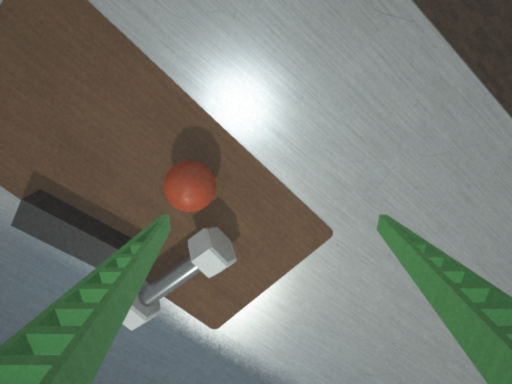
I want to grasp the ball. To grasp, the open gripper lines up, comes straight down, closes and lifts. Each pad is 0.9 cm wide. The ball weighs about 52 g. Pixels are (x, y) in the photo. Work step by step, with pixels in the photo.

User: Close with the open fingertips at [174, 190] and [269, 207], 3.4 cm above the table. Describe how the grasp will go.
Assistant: Way in: a finger hits the ball at [170, 191].
Answer: A finger hits the ball on the way in.
